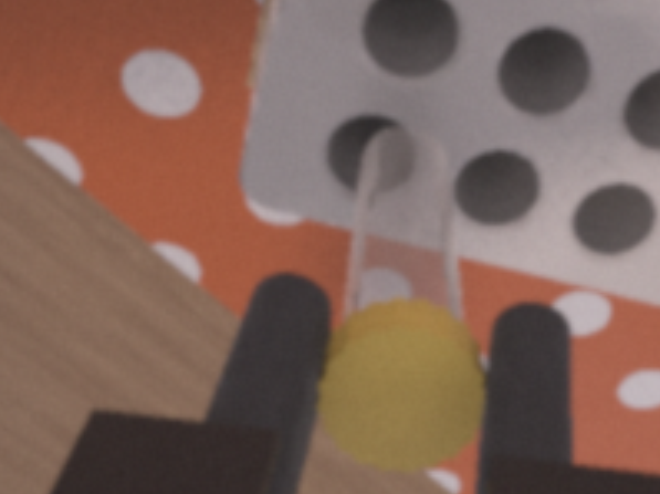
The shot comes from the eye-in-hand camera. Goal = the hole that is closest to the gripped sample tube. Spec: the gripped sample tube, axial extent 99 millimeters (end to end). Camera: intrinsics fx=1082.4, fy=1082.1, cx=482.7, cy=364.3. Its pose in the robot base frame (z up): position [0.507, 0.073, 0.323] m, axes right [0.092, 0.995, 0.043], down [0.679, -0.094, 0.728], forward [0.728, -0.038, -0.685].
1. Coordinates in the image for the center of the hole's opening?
[371, 159]
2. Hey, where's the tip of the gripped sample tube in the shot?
[404, 166]
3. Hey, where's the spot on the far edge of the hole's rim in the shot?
[373, 198]
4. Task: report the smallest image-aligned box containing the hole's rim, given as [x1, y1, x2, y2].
[326, 117, 417, 198]
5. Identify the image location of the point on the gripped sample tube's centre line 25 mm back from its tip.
[404, 208]
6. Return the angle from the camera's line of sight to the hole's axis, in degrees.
29
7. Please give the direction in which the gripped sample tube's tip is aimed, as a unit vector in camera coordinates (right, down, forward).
[-0.06, -0.49, 0.87]
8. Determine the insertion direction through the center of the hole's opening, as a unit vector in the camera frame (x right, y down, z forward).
[-0.08, -0.64, 0.76]
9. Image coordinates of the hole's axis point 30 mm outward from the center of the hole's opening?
[372, 232]
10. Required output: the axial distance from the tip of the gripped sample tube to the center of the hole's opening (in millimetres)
9
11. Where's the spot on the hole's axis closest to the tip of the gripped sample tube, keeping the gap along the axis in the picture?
[372, 180]
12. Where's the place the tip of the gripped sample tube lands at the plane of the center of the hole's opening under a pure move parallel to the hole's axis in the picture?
[403, 145]
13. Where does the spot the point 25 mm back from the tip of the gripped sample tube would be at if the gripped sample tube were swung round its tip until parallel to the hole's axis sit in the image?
[408, 229]
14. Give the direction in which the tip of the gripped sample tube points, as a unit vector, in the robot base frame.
[0.30, -0.05, -0.95]
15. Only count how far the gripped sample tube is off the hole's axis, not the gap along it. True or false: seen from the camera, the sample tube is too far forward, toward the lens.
True
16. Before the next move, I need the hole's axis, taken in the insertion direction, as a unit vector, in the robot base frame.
[0.11, -0.05, -0.99]
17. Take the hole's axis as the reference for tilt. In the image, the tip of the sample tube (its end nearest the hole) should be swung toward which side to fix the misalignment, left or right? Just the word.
left
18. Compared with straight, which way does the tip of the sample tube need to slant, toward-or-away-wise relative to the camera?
Toward the camera
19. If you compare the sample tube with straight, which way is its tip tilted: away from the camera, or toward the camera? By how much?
Away from the camera, 11 degrees
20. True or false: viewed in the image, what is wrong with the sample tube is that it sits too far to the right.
True
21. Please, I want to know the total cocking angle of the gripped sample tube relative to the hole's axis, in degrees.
11
